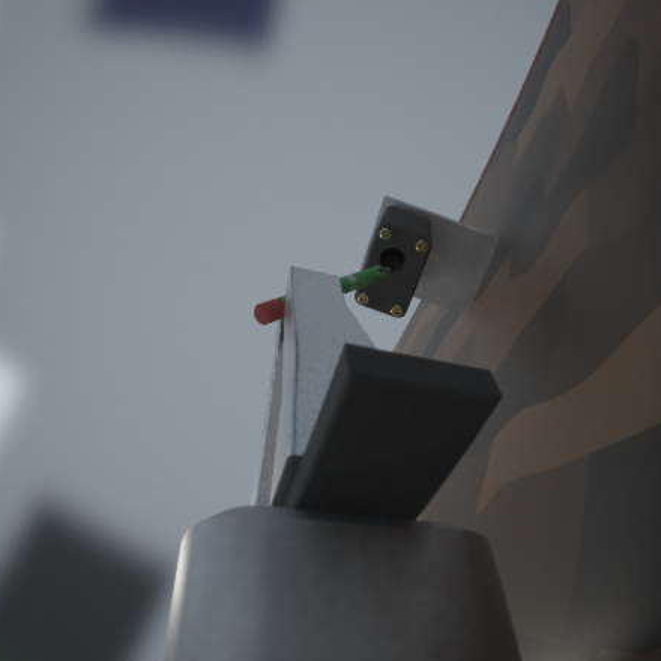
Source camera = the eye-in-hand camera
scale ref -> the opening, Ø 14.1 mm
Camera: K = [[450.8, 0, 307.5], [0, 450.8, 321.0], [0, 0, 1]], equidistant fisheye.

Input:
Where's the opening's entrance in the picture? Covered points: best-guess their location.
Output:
[392, 260]
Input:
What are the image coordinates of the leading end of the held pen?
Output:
[390, 269]
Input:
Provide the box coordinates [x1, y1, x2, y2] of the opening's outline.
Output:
[379, 247, 405, 272]
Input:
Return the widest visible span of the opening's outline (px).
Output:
26 px
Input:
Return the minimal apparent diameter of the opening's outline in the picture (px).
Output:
25 px
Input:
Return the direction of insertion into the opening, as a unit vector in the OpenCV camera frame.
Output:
[0.25, -0.43, 0.87]
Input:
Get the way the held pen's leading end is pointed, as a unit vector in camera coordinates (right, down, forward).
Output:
[0.54, -0.23, 0.81]
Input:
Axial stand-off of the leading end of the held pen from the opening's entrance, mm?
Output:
Can't tell exactly at this size: probably 6 to 32 mm. A closer look would help.
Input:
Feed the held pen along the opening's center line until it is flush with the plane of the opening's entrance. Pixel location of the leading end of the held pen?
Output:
[391, 263]
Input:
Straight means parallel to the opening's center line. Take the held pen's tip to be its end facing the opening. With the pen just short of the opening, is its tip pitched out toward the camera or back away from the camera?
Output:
Back away from the camera
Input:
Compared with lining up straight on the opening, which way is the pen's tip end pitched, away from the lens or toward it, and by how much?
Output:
Away from the lens, 6°
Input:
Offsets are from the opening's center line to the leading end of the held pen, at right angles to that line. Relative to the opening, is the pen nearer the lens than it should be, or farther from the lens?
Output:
Farther
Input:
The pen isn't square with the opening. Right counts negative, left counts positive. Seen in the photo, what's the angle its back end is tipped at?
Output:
20°
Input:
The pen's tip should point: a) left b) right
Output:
a
